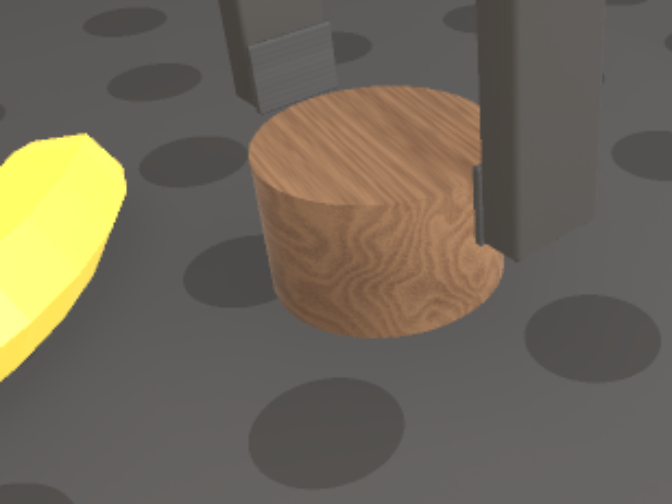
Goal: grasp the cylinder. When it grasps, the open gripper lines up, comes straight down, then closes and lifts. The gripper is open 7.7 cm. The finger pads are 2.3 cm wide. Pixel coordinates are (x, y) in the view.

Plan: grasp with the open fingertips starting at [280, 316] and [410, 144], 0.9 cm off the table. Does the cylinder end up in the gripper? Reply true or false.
true
